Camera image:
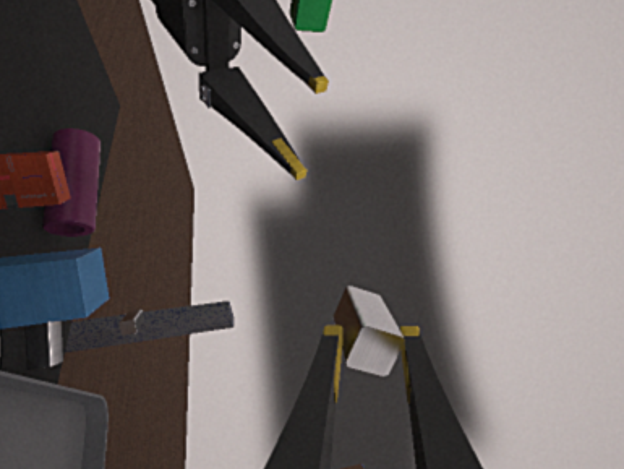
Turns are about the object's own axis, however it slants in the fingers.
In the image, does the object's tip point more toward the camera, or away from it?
away
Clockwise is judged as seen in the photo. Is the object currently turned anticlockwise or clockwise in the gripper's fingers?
clockwise
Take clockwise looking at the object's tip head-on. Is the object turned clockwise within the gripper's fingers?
no
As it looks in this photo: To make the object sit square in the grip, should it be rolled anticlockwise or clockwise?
anticlockwise
